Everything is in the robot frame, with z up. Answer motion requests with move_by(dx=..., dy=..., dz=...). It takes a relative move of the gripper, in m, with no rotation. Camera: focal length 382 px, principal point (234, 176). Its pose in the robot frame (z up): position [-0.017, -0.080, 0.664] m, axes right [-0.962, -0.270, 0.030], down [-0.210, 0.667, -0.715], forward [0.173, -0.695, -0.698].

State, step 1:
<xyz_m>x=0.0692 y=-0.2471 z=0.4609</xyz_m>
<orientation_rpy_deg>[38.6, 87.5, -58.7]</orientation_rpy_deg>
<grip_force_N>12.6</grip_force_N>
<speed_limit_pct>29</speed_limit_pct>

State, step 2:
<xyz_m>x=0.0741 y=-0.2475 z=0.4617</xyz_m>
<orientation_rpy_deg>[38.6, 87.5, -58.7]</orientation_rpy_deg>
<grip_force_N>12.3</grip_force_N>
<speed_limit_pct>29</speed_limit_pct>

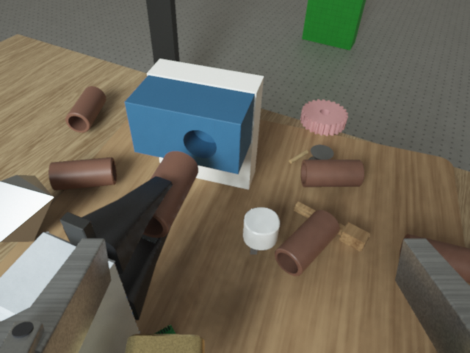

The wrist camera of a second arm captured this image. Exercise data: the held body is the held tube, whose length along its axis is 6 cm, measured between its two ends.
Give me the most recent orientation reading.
[38.6, 87.5, -58.7]

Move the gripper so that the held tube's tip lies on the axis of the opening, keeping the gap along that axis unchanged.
move_by(dx=-0.0044, dy=0.0000, dz=-0.0019)

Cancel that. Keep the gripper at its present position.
move_by(dx=0.0000, dy=0.0000, dz=0.0000)
